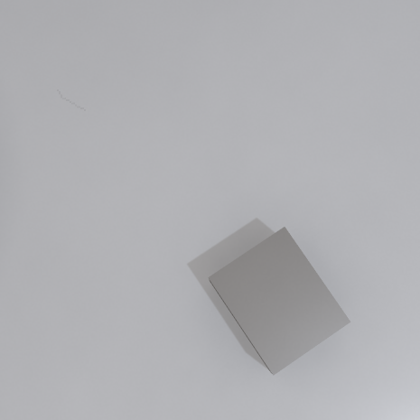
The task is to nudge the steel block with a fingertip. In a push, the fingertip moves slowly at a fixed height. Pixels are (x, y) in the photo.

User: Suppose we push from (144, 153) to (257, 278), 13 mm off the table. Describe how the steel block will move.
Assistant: It slides along with almost no turn.
